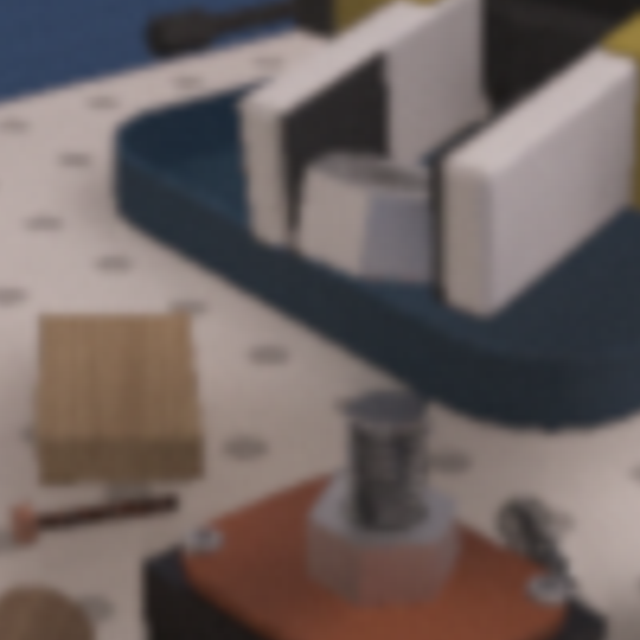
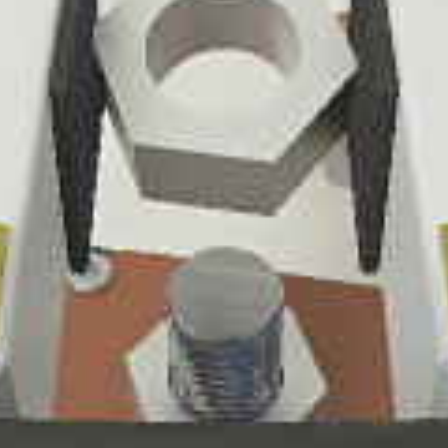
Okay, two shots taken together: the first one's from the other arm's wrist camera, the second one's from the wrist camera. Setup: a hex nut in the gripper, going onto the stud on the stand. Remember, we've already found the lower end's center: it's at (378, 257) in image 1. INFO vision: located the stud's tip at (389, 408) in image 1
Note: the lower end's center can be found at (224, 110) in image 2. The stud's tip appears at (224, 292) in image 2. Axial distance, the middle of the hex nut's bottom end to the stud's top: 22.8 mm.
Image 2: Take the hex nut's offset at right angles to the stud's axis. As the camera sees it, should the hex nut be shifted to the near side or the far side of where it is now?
the near side
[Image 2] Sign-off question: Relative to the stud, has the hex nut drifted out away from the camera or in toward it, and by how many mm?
Out away from the camera, 3.7 mm
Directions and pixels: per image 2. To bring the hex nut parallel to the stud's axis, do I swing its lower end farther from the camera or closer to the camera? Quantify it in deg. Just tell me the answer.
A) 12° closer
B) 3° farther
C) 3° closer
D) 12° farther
A
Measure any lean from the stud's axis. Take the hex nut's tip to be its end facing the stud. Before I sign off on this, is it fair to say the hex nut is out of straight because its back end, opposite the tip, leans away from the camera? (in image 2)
No
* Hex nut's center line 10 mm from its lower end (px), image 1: (391, 179)
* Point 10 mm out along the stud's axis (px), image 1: (392, 340)
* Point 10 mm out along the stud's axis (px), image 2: (223, 232)
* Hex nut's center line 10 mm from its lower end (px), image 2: (222, 49)
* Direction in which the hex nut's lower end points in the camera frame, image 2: [0.02, 0.54, 0.84]
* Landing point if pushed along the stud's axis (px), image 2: (226, 261)
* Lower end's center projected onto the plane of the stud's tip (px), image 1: (372, 417)
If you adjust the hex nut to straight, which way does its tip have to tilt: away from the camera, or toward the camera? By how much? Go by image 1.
Away from the camera, 9 degrees
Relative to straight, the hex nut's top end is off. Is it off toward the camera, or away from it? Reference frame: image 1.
away
